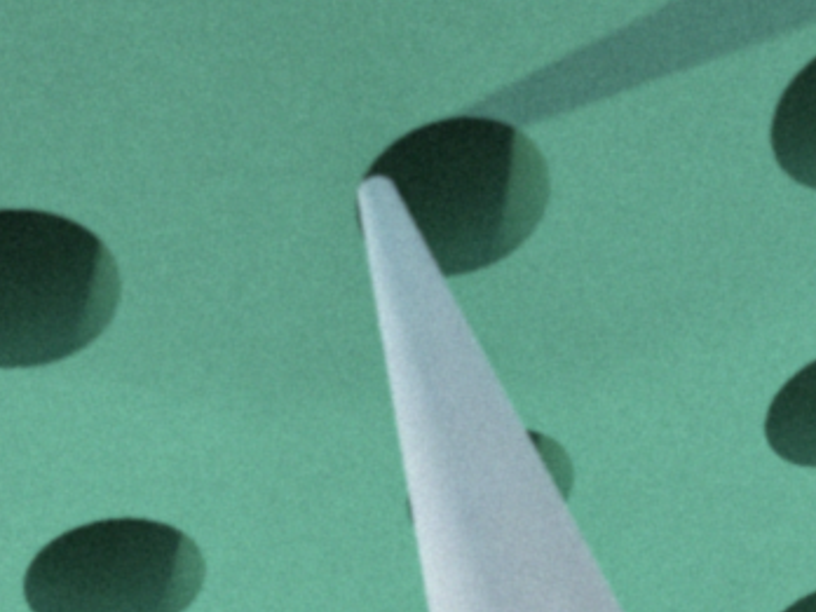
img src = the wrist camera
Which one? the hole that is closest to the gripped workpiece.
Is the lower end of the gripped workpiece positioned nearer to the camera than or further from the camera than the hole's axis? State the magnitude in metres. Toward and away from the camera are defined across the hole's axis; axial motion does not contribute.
nearer, 0.0038 m
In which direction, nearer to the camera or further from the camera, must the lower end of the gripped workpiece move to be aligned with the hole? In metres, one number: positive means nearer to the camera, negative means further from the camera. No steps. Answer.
-0.0038
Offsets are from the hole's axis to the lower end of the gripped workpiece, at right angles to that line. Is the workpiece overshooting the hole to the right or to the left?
left
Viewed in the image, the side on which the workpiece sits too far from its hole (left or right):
Left
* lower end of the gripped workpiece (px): [376, 191]
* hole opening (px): [454, 199]
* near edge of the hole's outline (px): [428, 123]
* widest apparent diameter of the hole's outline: 199 px
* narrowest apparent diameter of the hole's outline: 154 px
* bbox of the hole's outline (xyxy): [355, 117, 550, 276]
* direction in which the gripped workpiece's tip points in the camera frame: [-0.31, -0.73, 0.61]
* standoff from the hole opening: 0.0018 m
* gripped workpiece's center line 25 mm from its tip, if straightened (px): [490, 531]
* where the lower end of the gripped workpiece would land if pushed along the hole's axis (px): [368, 170]
